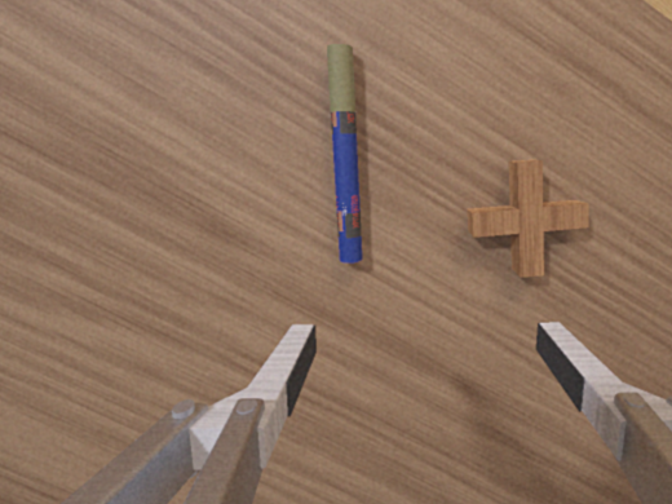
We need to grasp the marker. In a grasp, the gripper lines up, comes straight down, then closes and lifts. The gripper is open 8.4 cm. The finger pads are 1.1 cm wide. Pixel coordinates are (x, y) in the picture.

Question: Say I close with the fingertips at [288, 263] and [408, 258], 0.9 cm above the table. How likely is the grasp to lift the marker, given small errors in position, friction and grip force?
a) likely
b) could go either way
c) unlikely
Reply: b
